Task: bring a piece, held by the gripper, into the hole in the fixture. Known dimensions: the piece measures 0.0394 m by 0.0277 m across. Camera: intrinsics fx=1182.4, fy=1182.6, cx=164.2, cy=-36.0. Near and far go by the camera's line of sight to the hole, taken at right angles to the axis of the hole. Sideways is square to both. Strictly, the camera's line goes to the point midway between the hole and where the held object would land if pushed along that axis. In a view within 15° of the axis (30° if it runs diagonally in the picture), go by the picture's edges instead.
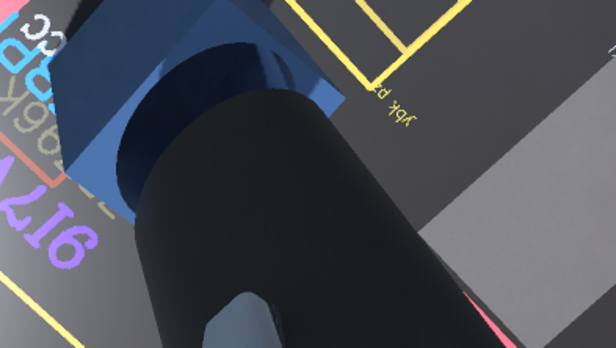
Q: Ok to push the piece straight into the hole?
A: Yes. It's lined up and straight, so push it straight in.

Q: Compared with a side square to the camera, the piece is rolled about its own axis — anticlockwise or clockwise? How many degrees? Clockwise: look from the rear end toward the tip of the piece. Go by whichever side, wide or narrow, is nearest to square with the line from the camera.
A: 24° anticlockwise

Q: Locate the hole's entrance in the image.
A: x=206, y=135

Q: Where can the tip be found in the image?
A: x=234, y=189

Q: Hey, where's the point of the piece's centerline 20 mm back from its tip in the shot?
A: x=261, y=245

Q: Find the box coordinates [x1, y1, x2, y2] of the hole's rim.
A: [116, 42, 296, 225]

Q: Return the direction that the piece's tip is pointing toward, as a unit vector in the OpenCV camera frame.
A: [-0.14, -0.23, 0.96]

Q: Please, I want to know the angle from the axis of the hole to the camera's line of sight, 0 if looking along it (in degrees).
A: 24

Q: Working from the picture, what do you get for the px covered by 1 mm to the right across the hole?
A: 5.4

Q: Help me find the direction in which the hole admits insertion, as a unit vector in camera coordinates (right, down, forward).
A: [-0.14, -0.23, 0.96]

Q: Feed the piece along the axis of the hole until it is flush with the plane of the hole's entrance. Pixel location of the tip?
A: x=207, y=133

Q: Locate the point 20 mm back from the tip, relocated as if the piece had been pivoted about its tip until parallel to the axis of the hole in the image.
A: x=261, y=245
